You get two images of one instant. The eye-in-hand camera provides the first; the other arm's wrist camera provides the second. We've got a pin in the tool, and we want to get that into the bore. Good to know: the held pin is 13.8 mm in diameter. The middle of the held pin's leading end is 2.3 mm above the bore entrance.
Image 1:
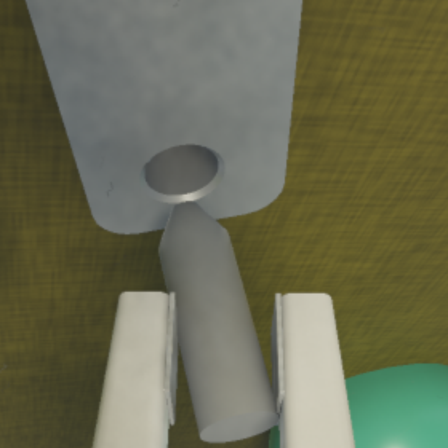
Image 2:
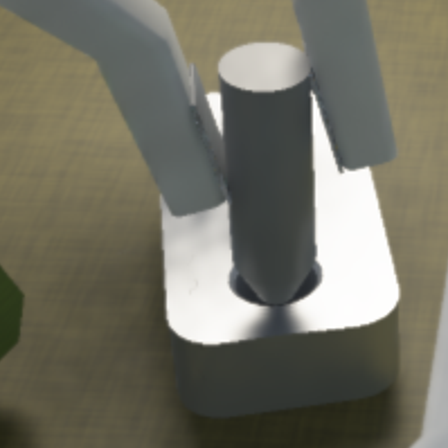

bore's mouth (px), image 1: (182, 175)
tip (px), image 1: (185, 210)
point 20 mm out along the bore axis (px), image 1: (202, 263)
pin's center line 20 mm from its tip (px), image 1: (207, 297)
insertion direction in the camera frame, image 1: [-0.20, -0.88, 0.44]
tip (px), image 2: (276, 293)
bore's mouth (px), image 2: (276, 276)
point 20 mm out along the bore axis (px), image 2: (268, 183)
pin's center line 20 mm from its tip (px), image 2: (271, 200)
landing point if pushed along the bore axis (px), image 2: (277, 304)
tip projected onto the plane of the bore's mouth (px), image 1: (183, 200)
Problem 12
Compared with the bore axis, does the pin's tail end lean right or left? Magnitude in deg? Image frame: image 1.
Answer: 1° right
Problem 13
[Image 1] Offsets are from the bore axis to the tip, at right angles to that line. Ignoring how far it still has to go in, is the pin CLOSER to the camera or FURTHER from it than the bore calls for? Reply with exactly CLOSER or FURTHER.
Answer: FURTHER
